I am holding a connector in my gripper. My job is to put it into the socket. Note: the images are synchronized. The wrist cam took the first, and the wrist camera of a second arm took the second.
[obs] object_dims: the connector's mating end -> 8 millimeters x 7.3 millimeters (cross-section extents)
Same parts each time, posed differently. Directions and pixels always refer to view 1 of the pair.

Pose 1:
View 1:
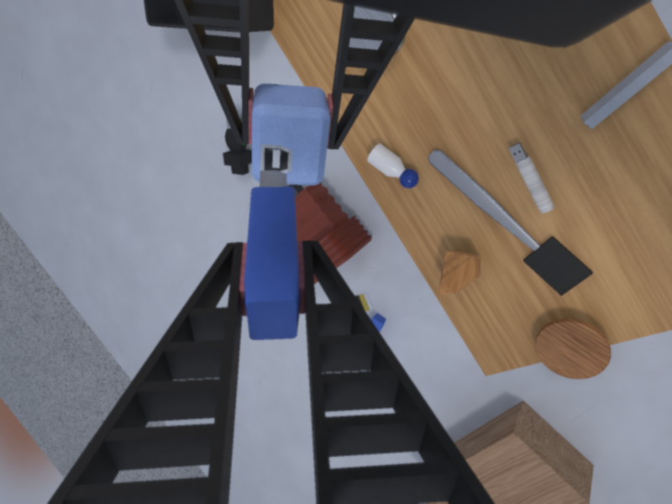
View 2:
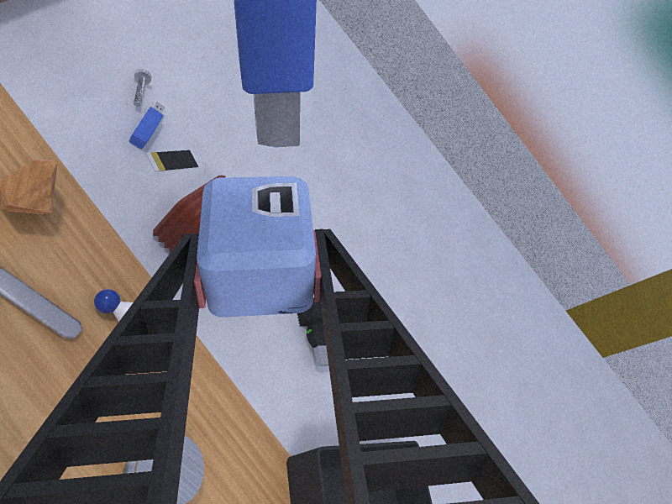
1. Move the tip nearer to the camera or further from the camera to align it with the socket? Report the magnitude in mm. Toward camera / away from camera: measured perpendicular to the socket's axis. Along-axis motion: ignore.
Further, 3.8 mm

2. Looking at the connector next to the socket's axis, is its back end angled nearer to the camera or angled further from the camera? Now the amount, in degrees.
0°

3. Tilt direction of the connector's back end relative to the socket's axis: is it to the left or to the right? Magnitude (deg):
0°

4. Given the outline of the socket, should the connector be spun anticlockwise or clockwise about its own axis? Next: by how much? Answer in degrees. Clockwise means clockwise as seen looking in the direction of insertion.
Clockwise, 4°

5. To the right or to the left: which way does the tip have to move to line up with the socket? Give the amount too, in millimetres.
Right, 0.6 mm

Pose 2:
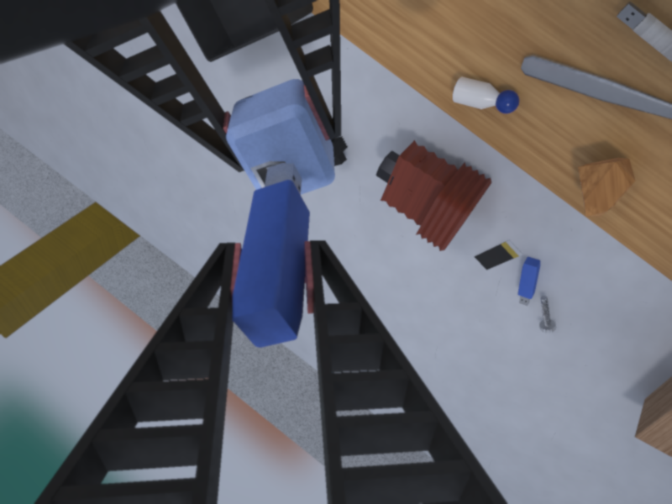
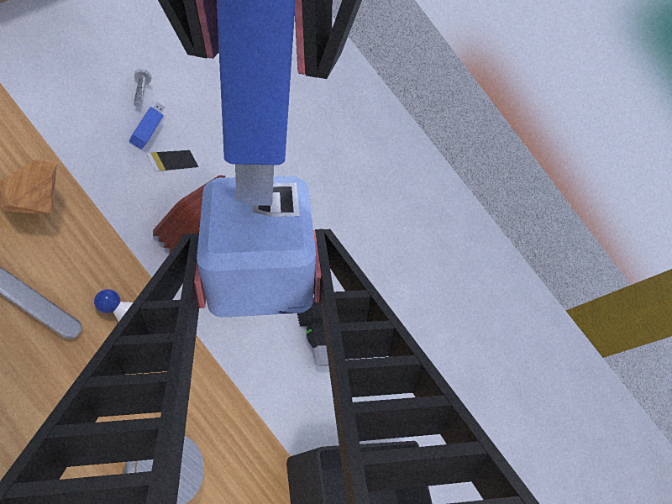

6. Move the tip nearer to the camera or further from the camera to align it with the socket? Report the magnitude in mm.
Further, 3.3 mm

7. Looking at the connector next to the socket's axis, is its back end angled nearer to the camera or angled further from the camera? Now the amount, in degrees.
Further, 3°

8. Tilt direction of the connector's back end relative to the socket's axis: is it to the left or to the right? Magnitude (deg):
Left, 3°

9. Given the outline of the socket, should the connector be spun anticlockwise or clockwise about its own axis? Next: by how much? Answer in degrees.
Clockwise, 1°

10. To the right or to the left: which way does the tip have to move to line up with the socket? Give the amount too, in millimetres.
Left, 3.2 mm

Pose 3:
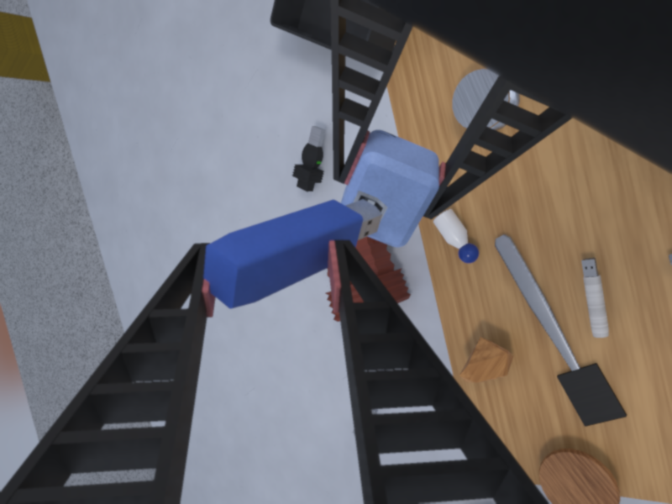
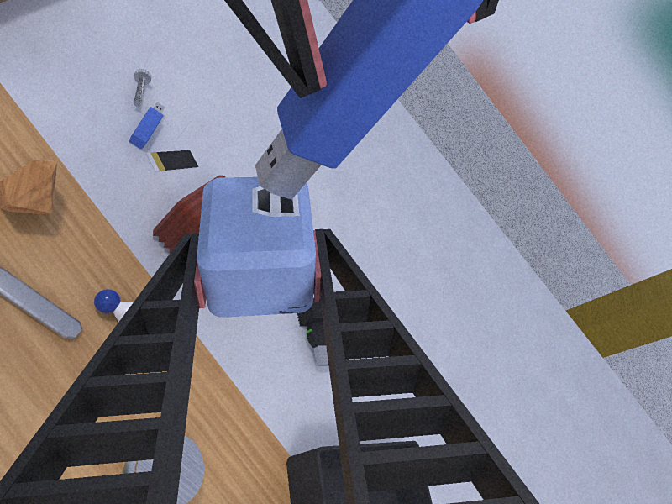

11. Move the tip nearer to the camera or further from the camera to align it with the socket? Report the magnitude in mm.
Further, 3.0 mm

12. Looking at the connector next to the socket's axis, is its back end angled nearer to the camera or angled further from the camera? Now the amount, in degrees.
Nearer, 8°

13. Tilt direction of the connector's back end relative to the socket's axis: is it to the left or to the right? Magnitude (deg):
Left, 32°

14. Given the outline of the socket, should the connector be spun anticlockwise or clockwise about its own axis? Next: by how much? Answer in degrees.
Clockwise, 10°

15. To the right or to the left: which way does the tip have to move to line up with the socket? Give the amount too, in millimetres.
Left, 1.1 mm

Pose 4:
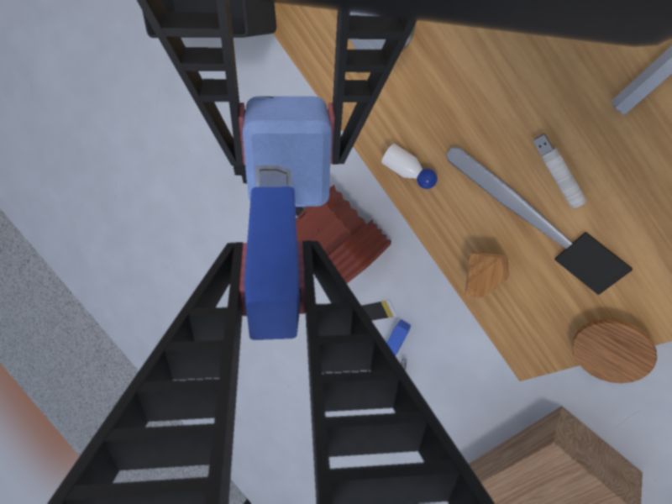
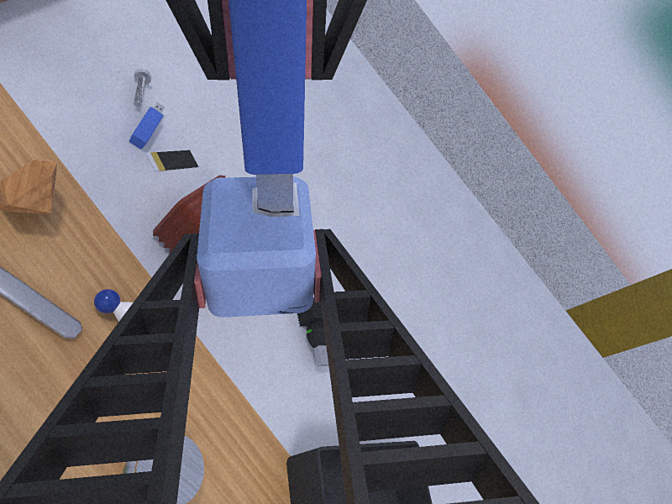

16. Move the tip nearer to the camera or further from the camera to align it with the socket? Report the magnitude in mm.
0.0 mm

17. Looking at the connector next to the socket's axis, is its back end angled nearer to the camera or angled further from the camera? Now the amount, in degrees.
0°

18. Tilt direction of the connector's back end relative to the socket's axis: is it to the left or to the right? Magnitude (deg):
0°

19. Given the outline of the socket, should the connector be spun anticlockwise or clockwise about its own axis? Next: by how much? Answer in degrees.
0°

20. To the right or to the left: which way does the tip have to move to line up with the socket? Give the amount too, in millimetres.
0.0 mm

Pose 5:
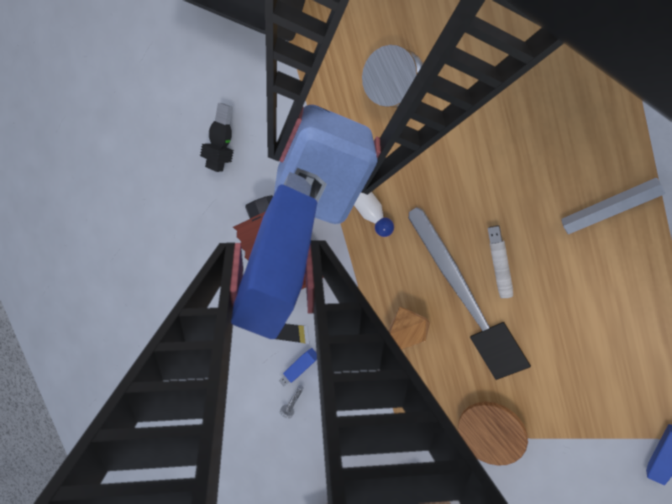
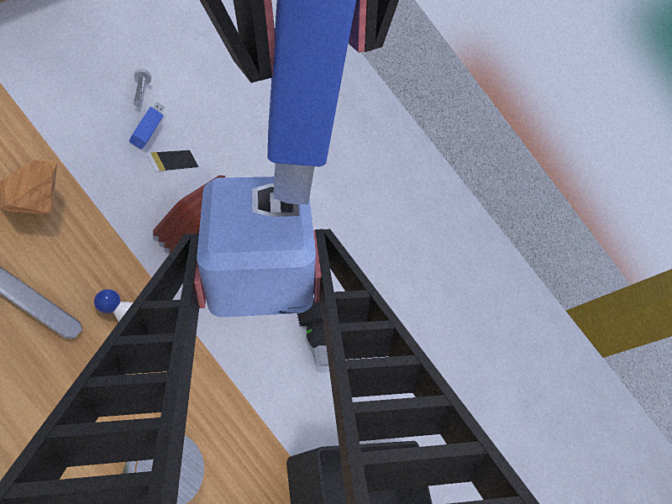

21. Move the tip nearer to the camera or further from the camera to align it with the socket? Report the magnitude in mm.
Further, 1.5 mm

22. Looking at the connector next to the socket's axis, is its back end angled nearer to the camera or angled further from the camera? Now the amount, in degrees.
Nearer, 2°

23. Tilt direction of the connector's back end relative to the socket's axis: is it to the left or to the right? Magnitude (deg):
Left, 5°

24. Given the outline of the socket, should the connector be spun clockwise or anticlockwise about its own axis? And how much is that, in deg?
Anticlockwise, 2°

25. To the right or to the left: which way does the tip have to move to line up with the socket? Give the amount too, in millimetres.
Right, 3.0 mm
